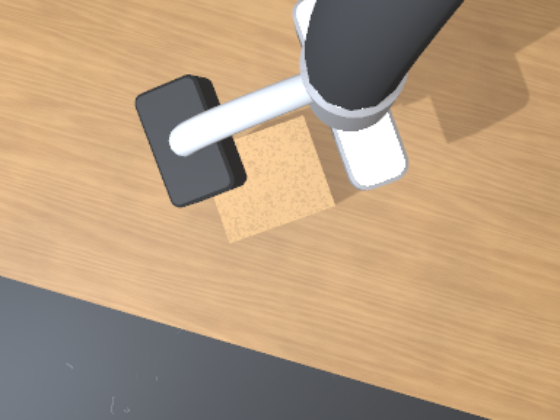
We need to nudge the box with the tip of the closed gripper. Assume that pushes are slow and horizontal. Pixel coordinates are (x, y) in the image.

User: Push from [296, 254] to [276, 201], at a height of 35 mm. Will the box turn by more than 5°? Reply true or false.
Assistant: false
